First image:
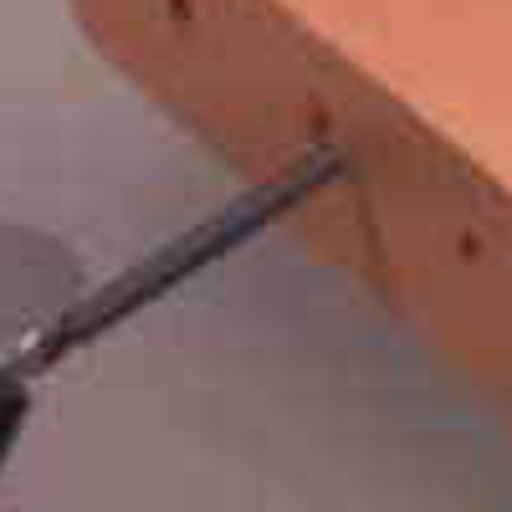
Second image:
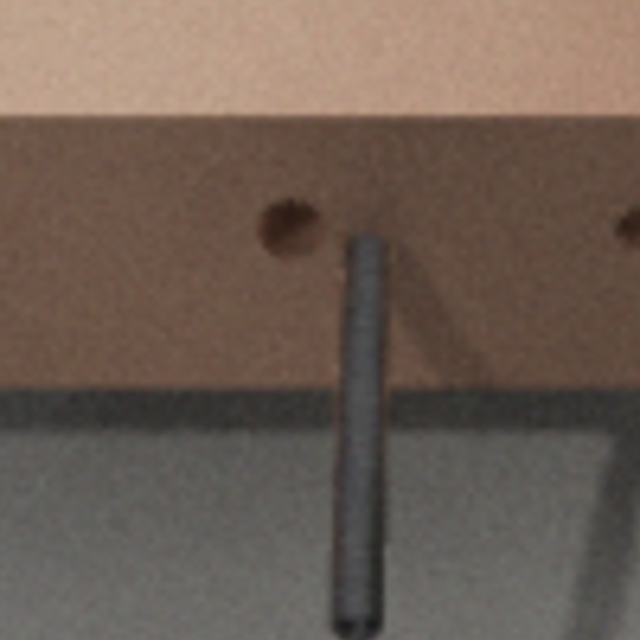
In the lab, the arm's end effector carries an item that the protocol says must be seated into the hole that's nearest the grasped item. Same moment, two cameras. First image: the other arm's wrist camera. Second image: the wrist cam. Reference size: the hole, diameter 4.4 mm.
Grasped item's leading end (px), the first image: [337, 154]
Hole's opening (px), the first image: [316, 121]
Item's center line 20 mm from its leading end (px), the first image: [132, 290]
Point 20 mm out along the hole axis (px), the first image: [103, 189]
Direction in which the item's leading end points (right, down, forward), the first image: [0.80, -0.56, 0.21]
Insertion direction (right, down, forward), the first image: [0.81, -0.33, 0.47]
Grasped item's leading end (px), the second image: [367, 244]
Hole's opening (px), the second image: [291, 229]
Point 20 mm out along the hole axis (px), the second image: [284, 440]
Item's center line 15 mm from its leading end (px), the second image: [360, 460]
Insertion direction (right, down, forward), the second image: [0.00, -0.70, 0.71]
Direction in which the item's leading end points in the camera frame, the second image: [0.03, -0.90, 0.43]
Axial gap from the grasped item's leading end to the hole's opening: 1.0 mm
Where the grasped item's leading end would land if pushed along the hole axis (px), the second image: [367, 234]
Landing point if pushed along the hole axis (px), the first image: [347, 151]

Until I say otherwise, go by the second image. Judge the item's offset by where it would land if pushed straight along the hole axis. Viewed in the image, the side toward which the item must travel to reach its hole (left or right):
Left

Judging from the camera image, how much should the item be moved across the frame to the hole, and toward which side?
4.6 mm toward the left

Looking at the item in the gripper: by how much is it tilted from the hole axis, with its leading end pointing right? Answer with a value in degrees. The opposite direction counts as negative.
+1.2

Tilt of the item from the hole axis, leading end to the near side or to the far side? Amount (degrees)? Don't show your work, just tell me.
20.2° to the near side

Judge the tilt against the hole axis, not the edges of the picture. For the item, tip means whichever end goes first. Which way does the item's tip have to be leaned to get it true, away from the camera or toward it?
Away
